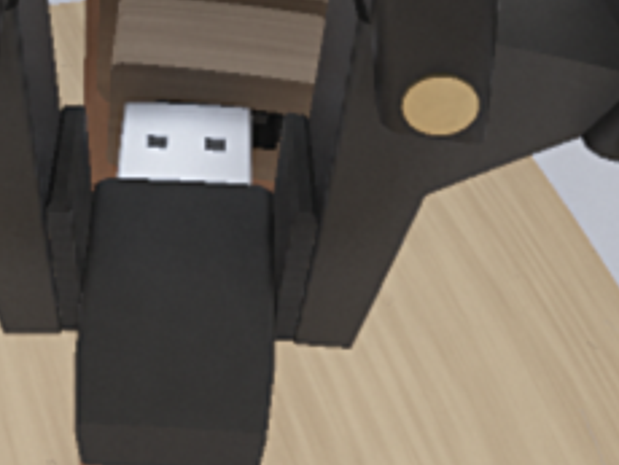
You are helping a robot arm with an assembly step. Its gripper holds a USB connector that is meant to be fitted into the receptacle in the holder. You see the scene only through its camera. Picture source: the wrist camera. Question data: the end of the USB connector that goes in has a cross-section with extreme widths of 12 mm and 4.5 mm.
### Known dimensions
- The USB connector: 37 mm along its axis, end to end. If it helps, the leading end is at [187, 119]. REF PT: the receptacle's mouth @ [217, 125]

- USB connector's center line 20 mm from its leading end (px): [179, 276]
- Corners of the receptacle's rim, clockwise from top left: [154, 99], [286, 113], [276, 151], [150, 138]
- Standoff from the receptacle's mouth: 0 mm
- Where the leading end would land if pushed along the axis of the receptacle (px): [187, 117]
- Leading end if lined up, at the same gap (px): [217, 127]
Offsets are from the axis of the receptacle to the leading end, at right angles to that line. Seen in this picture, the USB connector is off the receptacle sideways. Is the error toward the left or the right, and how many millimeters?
Toward the left, 3 mm
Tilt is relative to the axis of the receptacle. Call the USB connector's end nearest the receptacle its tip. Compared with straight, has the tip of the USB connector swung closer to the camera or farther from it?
closer
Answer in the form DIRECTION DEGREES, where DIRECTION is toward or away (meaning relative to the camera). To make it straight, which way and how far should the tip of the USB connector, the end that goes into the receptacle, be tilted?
away 4
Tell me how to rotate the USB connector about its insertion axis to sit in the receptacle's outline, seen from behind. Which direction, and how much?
Clockwise, 4 degrees
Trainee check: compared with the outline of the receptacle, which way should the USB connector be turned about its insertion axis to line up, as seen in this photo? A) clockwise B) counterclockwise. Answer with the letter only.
A
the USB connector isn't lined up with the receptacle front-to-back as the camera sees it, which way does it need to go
back, away from the camera
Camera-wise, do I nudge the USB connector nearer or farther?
farther
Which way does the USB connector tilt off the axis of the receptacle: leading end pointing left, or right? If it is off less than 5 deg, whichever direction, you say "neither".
neither
